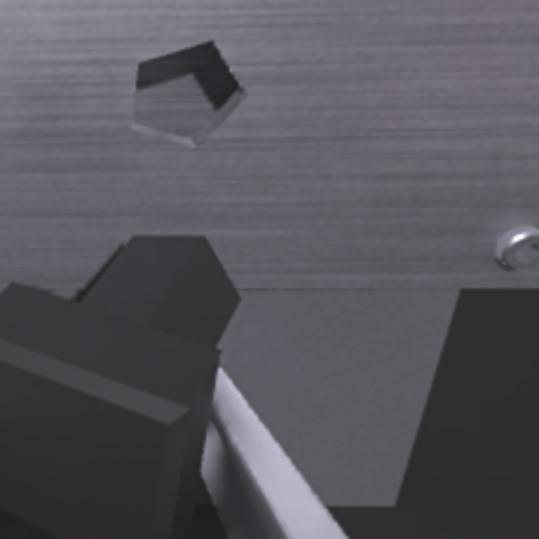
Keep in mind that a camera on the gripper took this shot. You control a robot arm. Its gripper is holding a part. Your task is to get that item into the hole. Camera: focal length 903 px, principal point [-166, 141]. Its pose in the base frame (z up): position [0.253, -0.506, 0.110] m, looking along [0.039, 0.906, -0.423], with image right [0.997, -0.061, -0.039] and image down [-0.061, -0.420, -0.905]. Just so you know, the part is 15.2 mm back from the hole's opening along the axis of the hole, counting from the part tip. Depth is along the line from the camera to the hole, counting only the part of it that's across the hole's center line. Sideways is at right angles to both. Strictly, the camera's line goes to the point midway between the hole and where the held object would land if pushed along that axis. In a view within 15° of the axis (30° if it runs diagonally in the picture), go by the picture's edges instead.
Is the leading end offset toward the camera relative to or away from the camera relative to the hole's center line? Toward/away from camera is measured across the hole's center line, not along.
away

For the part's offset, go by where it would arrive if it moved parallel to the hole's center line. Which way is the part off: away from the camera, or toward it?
away

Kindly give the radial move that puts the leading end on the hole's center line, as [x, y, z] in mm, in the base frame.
[3.5, -0.4, 12.1]

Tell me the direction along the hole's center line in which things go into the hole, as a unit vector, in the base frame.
[0.11, 0.99, 0.00]

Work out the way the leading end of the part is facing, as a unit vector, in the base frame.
[0.63, 0.78, -0.01]

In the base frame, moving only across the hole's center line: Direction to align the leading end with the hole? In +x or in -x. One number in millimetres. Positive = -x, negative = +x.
-3.5

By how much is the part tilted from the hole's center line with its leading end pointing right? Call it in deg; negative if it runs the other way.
+26

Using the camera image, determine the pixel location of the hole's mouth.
[185, 96]

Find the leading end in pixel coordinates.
[179, 277]

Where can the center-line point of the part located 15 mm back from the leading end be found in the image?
[123, 363]

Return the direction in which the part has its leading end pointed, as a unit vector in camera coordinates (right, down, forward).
[0.58, -0.36, 0.73]

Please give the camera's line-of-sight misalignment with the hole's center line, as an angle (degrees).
28

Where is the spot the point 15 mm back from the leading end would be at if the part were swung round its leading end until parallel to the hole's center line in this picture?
[235, 384]

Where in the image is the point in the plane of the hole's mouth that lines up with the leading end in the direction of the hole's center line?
[138, 199]
